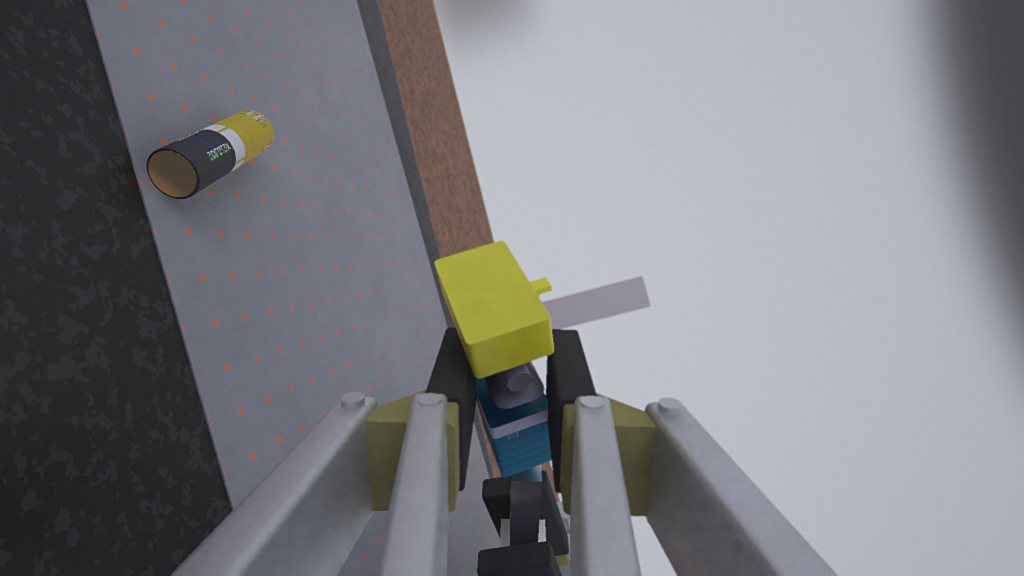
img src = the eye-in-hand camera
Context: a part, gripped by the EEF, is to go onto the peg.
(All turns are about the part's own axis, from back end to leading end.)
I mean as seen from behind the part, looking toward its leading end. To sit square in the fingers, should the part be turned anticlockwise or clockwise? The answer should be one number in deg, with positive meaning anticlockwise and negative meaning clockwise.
-19
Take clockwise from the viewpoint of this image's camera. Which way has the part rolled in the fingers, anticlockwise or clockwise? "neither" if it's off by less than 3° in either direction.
anticlockwise
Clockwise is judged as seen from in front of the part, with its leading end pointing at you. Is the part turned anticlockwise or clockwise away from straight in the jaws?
clockwise
